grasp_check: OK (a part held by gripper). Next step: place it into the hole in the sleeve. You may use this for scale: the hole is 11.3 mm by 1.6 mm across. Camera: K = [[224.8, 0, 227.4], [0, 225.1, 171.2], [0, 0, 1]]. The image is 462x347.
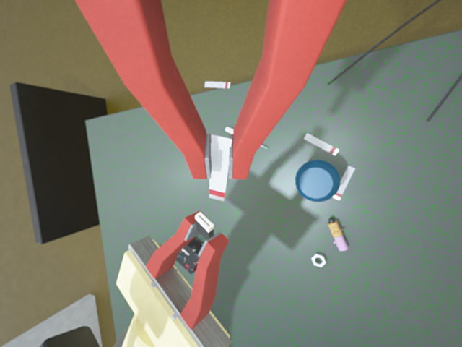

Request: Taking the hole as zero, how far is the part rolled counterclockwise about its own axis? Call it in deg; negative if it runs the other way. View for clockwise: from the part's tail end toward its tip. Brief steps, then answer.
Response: Across its tip, its midline runs from (209, 197) to (224, 200)
Matched to the hole, that would run from (211, 194) to (221, 203)
So it's rolled about 31° counterclockwise
So: +31
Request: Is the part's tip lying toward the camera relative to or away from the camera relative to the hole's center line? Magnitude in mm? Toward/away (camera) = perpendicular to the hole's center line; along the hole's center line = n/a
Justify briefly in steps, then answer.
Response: Tip at (216, 199), hole at (204, 220)
Gap along the axis ≈ 16.2 mm
Pushed straight in, it lands at (216, 211)
Its miss has a component of 8.9 px away from the camera
Scale that way ≈ 1.25 px/mm
Offset = 8.9 / 1.25 = 7.1 mm
So: away, 7.1 mm
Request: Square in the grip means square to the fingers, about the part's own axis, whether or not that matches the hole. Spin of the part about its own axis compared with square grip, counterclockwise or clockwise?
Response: clockwise
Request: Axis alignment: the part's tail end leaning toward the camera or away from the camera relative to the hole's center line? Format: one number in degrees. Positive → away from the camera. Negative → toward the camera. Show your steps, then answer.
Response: If it were straight, the part would be seen about 32° from end-on
It's seen about 33° from end-on
Its tail end leans 33 - 32 = 1° away from the camera, so its tip points toward the camera
So: +1
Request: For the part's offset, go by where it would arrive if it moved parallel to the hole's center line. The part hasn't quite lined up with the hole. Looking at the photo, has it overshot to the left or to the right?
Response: It has overshot to the right.
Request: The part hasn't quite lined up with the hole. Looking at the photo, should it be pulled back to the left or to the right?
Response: It should be pulled back to the left.
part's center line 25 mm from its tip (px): (218, 175)
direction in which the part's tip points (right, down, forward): [-0.08, 0.64, 0.77]
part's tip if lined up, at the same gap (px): (203, 208)
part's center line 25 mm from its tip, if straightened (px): (217, 175)
